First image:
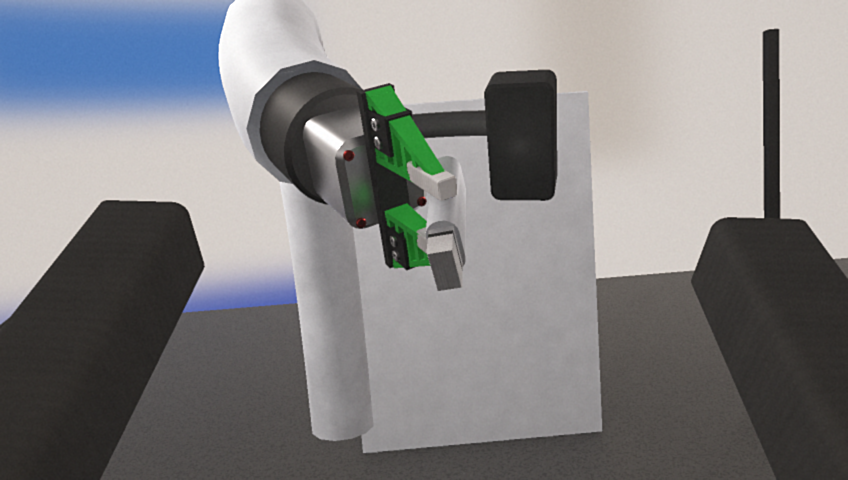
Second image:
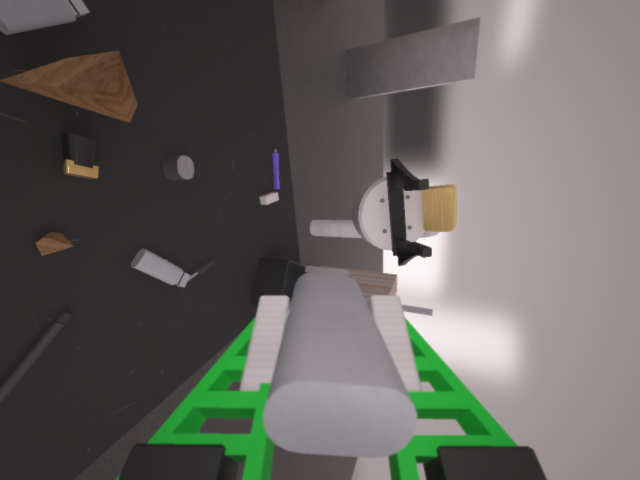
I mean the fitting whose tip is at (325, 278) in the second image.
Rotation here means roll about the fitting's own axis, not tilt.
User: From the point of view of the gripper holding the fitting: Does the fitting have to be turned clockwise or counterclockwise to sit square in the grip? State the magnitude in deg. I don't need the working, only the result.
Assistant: 7 degrees counterclockwise
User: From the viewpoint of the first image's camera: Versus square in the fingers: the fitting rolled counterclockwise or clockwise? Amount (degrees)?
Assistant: 7 degrees counterclockwise
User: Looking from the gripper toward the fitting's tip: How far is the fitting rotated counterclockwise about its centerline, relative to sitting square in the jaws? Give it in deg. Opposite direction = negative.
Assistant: -7
